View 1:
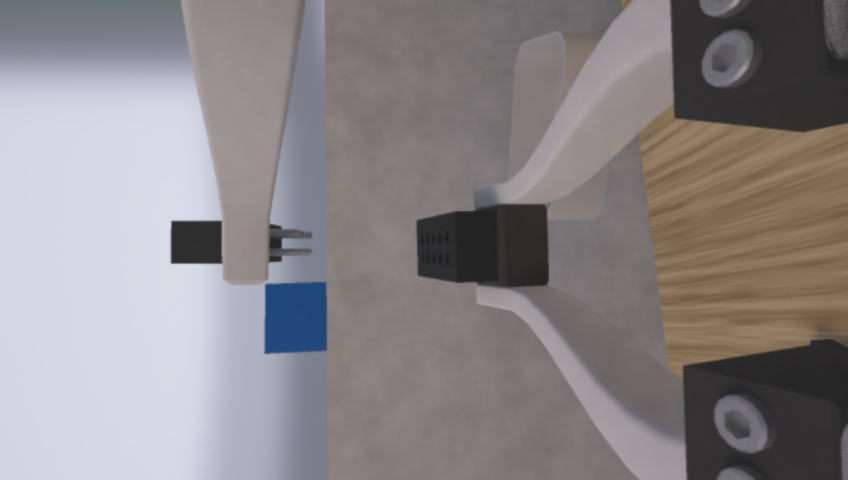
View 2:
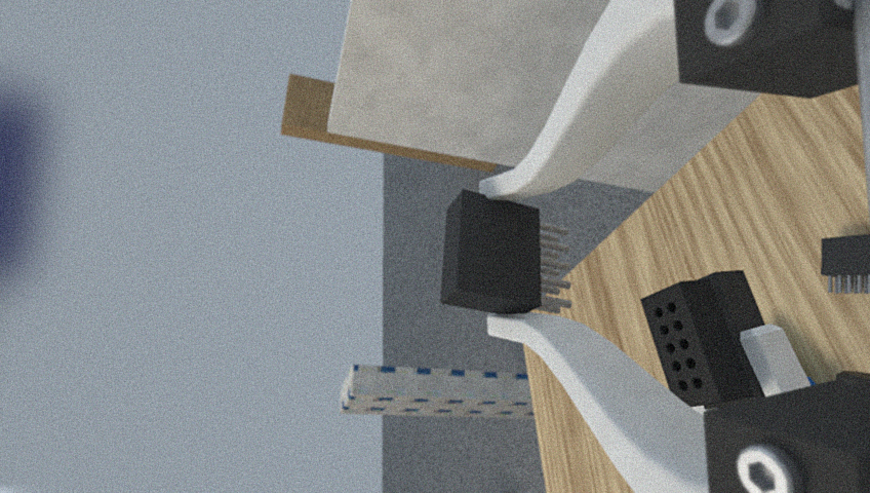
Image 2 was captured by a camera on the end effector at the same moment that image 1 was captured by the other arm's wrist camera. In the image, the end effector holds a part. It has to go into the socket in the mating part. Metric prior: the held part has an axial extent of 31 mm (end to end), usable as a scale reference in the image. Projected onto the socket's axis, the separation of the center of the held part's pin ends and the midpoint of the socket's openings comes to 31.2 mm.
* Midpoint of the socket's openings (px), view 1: (433, 247)
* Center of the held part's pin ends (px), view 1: (304, 243)
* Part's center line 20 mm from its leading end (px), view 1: (233, 243)
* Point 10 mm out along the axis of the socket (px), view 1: (395, 248)
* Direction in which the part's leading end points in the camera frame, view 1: [1.00, 0.00, 0.04]
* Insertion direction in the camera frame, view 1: [0.96, -0.02, 0.29]
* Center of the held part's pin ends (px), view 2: (562, 270)
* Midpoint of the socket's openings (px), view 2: (676, 346)
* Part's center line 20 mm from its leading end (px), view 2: (493, 255)
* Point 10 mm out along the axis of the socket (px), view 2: (647, 350)
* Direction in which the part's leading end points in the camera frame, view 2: [0.94, 0.21, 0.27]
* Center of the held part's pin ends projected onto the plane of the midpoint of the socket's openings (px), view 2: (655, 264)
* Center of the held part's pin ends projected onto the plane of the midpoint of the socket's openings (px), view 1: (410, 241)

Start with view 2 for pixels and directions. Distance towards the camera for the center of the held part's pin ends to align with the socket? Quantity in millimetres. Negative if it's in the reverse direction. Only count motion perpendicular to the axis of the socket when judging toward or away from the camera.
2.6

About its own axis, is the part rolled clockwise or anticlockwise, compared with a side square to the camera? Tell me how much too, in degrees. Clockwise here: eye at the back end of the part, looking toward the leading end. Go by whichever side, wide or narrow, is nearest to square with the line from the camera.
27 degrees anticlockwise

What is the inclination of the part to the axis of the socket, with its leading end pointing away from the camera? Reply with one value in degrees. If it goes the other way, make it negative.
-2

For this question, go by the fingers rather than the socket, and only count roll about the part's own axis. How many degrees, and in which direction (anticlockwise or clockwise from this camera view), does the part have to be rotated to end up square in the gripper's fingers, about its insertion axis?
20°, clockwise

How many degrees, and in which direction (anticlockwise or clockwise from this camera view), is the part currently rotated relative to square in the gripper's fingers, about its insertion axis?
20°, anticlockwise

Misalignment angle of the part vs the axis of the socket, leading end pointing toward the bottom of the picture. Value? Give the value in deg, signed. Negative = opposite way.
14

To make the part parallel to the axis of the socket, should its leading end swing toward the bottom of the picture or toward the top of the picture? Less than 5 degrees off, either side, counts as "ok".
Up

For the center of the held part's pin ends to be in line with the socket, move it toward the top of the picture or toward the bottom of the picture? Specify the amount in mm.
22.7 mm down

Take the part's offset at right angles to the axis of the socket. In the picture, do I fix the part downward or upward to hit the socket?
Fix it downward in the picture.

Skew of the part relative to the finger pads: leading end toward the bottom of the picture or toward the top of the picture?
Down
